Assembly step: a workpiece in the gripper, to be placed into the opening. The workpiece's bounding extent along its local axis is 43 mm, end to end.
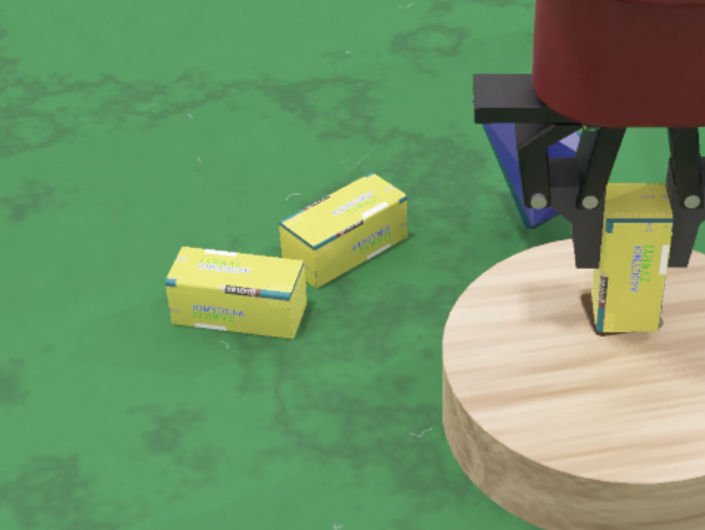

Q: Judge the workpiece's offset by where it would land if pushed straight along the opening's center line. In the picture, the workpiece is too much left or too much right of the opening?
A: Too much right
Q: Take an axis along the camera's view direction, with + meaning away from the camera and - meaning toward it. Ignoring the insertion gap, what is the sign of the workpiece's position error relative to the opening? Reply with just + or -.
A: -
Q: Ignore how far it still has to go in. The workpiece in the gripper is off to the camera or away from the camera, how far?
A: To the camera, 3.3 mm.
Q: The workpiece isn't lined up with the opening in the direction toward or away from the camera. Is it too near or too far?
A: Too near
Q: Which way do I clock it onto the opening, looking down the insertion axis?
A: Counterclockwise
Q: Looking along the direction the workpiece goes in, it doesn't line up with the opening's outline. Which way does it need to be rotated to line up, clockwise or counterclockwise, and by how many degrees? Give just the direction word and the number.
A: counterclockwise 12
